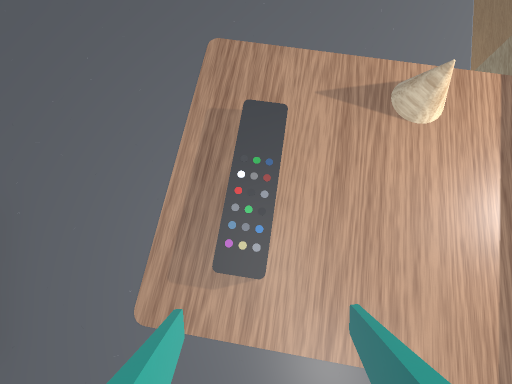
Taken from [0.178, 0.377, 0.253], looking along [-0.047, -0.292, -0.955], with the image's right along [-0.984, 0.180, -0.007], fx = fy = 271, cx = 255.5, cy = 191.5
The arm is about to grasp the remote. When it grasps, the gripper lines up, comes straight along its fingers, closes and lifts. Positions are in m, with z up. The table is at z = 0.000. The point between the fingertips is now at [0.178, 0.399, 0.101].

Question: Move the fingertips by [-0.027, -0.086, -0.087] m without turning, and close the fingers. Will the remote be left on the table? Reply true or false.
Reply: true

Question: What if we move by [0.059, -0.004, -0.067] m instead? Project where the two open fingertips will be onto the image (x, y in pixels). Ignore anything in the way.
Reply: [128, 317] and [242, 314]

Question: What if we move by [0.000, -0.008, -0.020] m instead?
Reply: [191, 301] and [334, 297]

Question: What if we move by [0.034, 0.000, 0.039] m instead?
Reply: [66, 357] and [295, 351]

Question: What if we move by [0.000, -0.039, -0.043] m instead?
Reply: [194, 253] and [314, 250]
